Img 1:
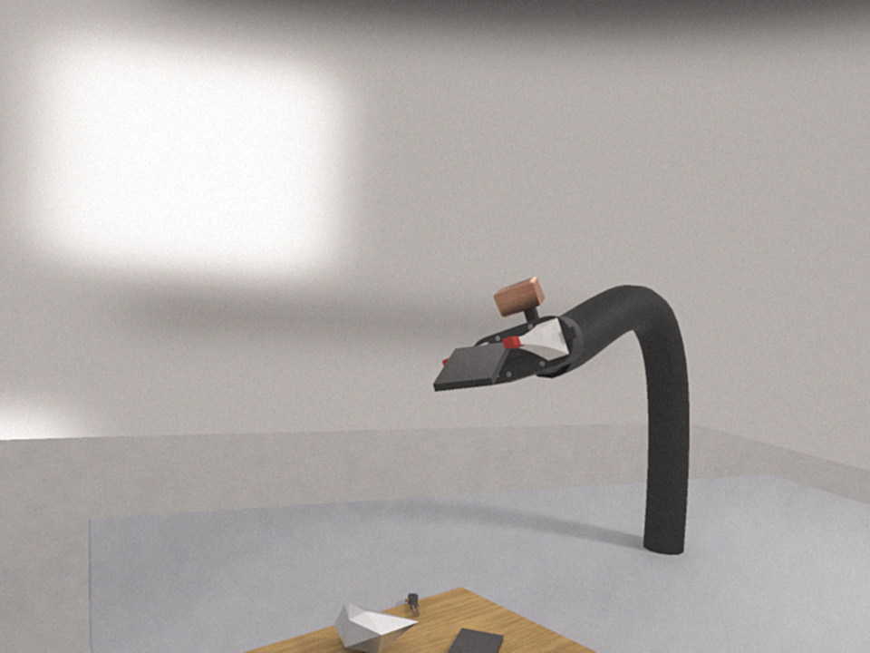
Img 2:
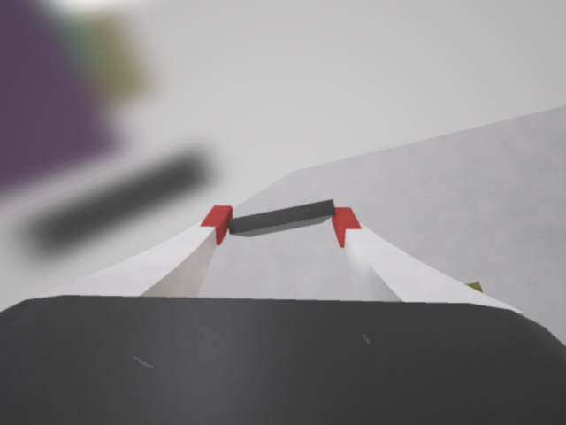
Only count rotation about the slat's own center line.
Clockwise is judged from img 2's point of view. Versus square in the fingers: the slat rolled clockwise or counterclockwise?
Counterclockwise
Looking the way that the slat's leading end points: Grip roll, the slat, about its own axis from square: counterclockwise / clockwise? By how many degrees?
Counterclockwise, 12 degrees
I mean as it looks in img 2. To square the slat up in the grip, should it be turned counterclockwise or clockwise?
Clockwise
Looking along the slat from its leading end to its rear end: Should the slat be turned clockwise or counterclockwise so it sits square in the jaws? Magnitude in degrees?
Counterclockwise, 12 degrees
